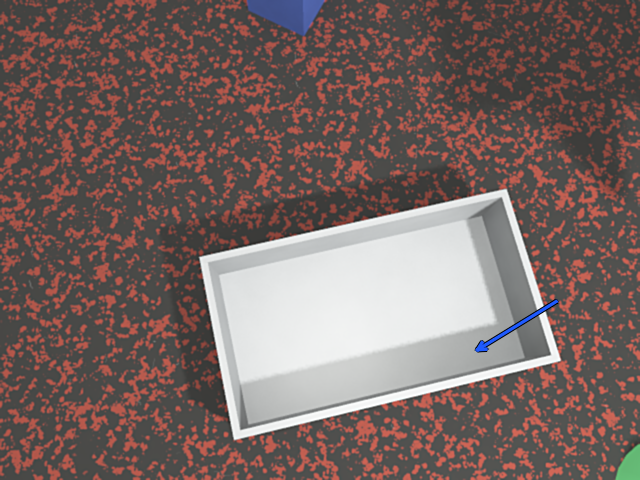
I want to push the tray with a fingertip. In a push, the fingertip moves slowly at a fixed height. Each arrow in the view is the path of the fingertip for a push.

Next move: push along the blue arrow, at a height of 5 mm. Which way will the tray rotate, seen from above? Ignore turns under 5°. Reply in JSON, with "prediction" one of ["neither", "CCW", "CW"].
{"prediction": "CW"}
